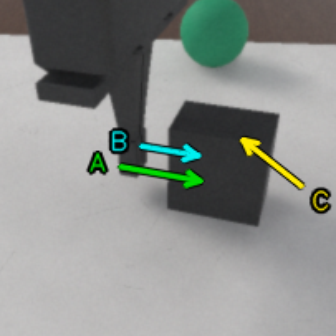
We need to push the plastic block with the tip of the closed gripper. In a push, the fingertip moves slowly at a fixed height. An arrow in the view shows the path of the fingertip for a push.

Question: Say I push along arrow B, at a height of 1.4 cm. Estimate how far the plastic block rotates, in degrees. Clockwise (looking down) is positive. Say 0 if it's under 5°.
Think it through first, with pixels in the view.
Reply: The push goes from (141, 146) to (197, 155).
In the view, it goes mostly right.
The center of mass is at (221, 163). Projected to the push's height, it's at (220, 174).
The push's line passes above the center of mass.
Pushing right, above the center of mass, turns it clockwise.
Answer: 7
